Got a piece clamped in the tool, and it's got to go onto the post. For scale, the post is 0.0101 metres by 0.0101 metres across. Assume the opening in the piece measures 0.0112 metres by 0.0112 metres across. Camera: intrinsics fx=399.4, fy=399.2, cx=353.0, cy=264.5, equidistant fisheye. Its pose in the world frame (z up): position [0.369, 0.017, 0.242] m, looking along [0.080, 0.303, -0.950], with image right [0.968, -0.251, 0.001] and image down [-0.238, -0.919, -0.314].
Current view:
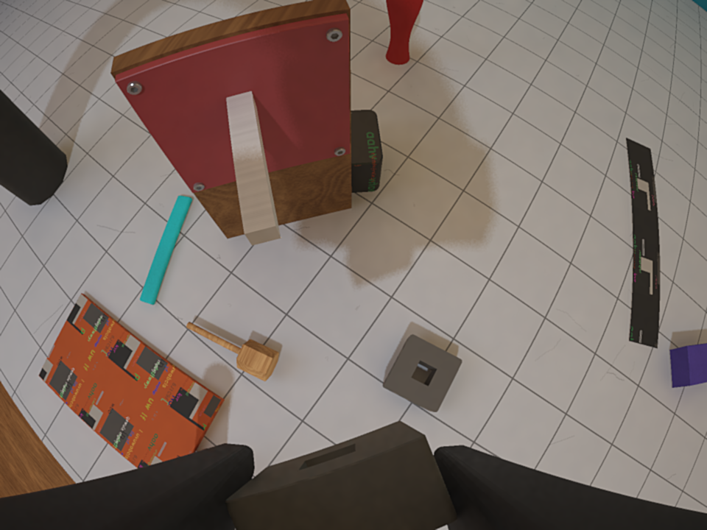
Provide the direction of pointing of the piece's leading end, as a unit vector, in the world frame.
[-0.11, 0.99, 0.00]

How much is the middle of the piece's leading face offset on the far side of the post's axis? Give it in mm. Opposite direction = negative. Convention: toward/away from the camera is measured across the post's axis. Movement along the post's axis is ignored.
-37.4

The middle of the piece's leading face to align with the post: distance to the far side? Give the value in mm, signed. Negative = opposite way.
37.4

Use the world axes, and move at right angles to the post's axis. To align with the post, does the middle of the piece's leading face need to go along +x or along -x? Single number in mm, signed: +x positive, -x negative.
-7.9

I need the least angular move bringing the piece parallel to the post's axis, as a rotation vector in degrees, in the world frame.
[0, 0, -6]

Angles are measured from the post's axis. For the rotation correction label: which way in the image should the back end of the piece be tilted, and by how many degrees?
Left, 6.2°

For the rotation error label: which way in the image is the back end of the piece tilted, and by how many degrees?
Right, 6.2°

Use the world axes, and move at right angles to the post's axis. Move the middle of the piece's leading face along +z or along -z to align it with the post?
-z

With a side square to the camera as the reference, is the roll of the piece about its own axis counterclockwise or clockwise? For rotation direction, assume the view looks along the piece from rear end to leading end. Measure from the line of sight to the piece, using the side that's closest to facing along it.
counterclockwise
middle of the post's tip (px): (263, 236)
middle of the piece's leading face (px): (328, 456)
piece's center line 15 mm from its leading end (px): (355, 523)
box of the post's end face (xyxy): [244, 226, 281, 245]
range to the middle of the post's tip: 12.9 cm
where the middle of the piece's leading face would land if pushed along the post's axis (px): (263, 169)
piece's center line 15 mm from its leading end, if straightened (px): (347, 525)
